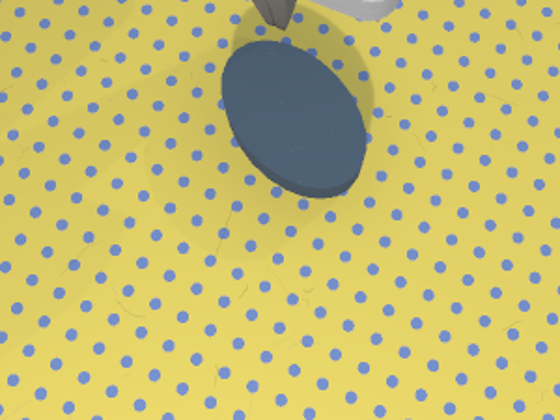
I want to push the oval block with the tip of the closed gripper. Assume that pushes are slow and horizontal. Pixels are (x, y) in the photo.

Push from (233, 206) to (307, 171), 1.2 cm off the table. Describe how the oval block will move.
It slides, and turns counterclockwise by about 25° (seen from above).
